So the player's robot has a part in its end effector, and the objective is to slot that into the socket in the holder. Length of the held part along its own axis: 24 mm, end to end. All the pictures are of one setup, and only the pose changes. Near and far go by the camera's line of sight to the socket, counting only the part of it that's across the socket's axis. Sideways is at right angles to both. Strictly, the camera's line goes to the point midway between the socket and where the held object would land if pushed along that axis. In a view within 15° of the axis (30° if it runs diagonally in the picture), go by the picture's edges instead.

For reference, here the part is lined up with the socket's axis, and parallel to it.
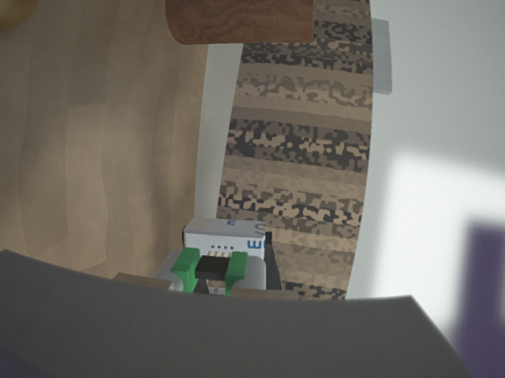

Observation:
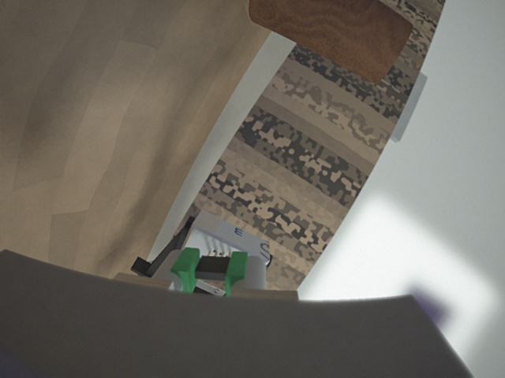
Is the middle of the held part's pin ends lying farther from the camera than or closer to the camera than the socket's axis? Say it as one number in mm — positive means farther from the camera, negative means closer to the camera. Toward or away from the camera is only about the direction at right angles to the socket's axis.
-1.2

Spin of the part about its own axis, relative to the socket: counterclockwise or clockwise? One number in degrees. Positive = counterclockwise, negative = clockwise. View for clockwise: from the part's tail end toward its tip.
+26

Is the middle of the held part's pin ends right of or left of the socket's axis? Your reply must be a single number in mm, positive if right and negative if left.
-2.3
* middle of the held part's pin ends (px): (220, 252)
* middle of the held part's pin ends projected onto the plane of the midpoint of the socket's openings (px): (220, 252)
